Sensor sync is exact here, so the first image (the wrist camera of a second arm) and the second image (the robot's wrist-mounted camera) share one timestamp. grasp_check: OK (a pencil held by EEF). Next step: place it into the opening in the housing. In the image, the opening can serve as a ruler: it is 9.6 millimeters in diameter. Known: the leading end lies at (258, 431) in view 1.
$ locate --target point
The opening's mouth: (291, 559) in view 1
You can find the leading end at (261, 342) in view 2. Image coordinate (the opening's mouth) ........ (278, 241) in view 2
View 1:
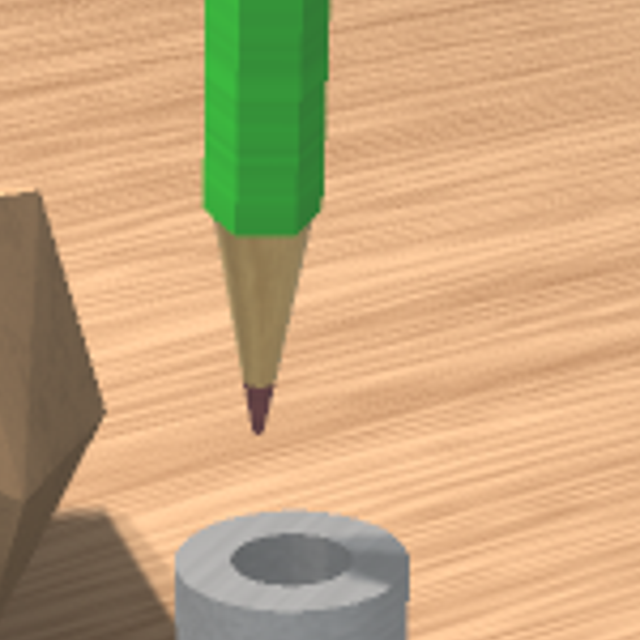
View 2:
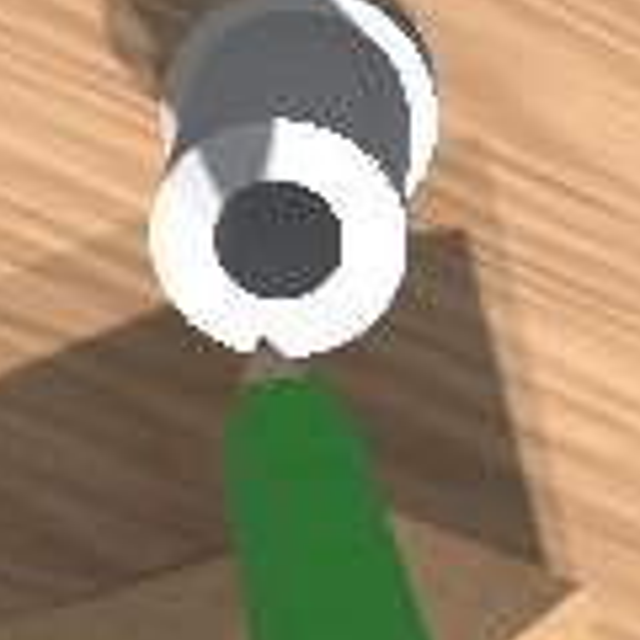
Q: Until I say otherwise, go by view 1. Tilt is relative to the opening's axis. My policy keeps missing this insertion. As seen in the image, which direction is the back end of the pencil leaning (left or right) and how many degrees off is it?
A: Right, 1.7 degrees
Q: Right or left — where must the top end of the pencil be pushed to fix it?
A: It must be pushed to the left.
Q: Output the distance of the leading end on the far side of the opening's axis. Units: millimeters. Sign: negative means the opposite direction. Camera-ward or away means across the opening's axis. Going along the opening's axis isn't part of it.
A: 2.4
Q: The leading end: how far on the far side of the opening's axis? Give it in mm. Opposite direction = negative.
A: 2.4
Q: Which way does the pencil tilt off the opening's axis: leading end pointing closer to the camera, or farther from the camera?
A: farther
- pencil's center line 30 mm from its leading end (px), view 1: (265, 84)
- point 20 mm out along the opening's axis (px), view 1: (290, 319)
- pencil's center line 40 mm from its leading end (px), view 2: (318, 562)
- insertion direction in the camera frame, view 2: [-0.03, -0.43, 0.90]
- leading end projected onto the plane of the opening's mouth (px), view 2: (271, 284)
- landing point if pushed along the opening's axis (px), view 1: (259, 546)
